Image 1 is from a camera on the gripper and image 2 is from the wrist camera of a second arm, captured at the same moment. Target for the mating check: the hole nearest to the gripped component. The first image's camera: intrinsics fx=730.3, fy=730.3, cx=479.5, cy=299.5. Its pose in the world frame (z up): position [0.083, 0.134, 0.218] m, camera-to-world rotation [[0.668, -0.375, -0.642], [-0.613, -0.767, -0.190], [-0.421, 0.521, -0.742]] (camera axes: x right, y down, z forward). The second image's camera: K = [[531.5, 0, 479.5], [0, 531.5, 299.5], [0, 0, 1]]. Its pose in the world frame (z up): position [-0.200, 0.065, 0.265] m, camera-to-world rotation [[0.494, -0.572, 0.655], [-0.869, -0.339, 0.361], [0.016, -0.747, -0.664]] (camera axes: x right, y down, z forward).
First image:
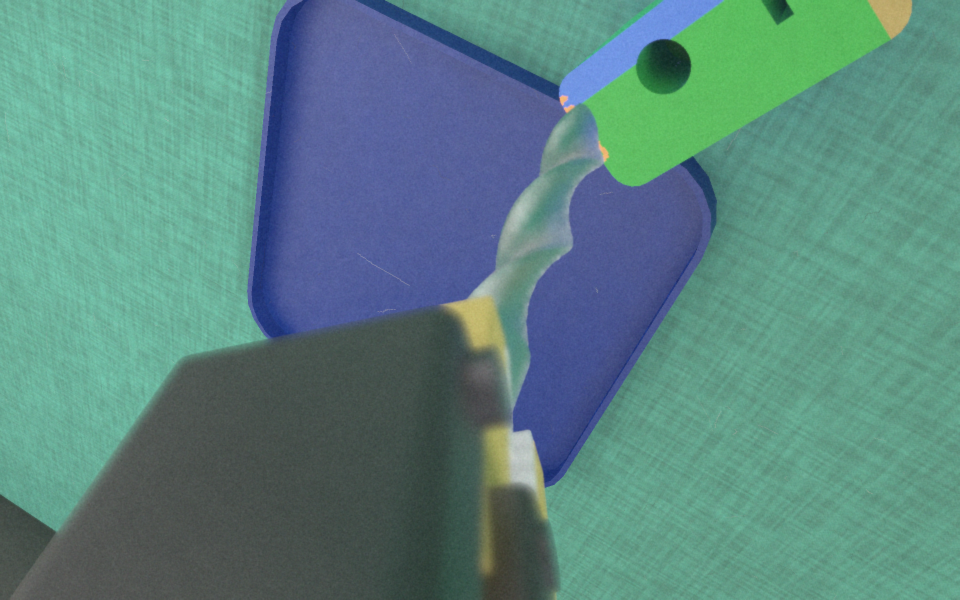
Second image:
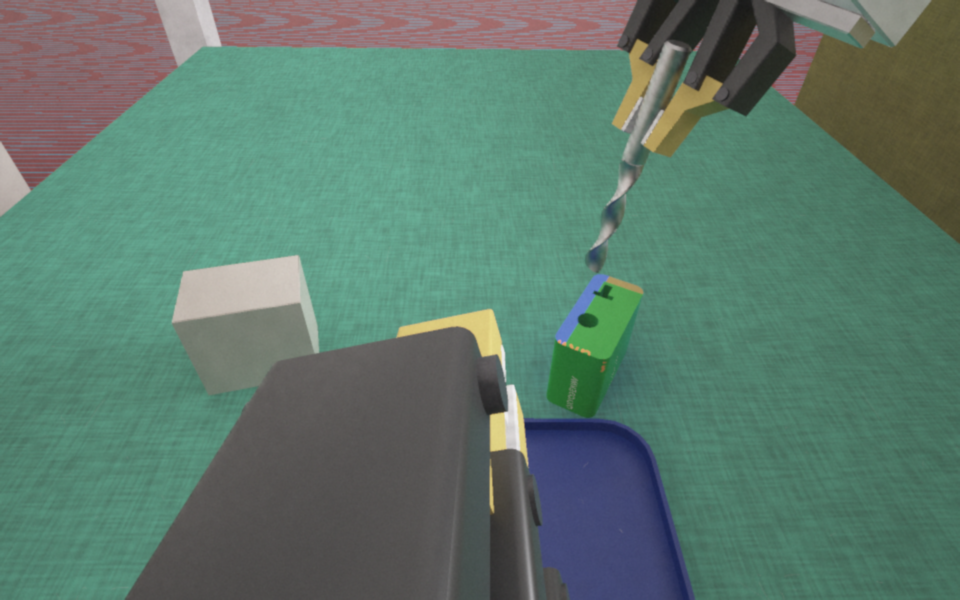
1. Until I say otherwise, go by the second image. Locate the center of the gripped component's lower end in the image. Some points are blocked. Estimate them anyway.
(592, 266)
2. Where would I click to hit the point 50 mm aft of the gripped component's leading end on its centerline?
(624, 183)
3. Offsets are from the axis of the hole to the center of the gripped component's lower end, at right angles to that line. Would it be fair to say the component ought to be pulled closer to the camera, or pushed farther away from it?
pushed
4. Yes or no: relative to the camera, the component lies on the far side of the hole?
No
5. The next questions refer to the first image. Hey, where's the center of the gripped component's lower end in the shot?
(584, 130)
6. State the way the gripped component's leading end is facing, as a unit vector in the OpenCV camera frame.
[0.30, -0.60, 0.75]
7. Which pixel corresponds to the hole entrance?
(663, 67)
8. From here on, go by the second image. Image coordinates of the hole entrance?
(587, 320)
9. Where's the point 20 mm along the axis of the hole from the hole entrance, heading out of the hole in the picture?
(593, 294)
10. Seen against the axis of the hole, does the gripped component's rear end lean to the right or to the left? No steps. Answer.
right
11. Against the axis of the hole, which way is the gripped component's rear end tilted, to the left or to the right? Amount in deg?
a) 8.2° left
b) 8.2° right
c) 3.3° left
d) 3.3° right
b
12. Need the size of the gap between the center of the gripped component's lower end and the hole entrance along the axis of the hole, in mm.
41 mm
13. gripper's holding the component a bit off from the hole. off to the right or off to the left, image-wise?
to the left
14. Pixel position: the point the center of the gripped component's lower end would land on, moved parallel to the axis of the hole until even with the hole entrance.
(581, 322)
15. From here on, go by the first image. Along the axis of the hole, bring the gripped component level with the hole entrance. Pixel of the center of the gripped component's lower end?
(641, 67)
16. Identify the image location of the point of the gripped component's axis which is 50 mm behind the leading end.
(514, 289)
